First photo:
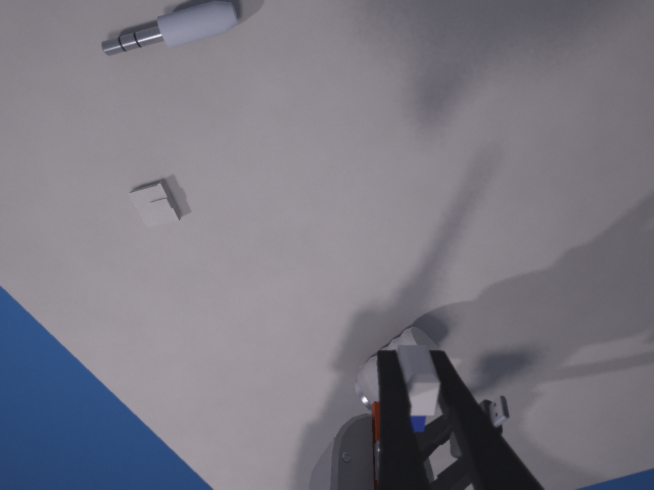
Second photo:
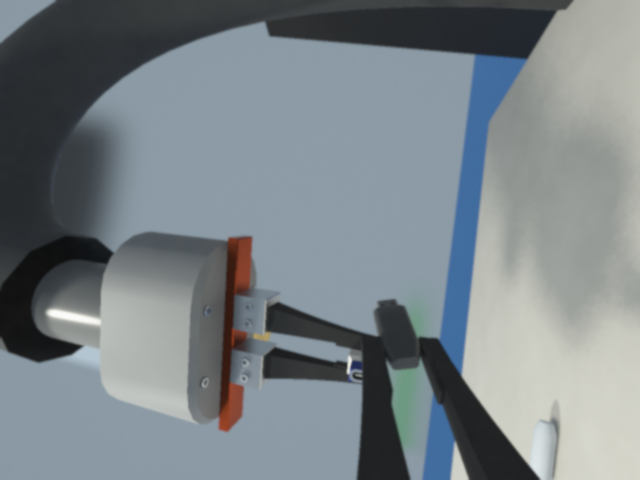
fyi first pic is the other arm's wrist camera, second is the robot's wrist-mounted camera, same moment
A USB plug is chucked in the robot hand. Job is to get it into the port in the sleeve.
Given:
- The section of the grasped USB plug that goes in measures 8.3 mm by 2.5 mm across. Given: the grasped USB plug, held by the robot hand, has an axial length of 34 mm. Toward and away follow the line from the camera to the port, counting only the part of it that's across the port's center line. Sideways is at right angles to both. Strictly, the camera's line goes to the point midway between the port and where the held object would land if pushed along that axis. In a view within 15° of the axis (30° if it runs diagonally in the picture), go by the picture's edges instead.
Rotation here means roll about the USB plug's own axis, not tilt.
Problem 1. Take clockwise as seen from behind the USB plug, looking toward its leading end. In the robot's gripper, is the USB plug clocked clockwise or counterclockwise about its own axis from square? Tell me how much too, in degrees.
9° counterclockwise
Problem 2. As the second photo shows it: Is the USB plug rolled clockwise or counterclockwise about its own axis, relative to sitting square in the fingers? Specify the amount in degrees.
9° counterclockwise
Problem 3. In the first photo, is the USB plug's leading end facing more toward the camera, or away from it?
toward
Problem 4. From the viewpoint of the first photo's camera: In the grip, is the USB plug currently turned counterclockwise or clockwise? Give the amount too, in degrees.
9° clockwise
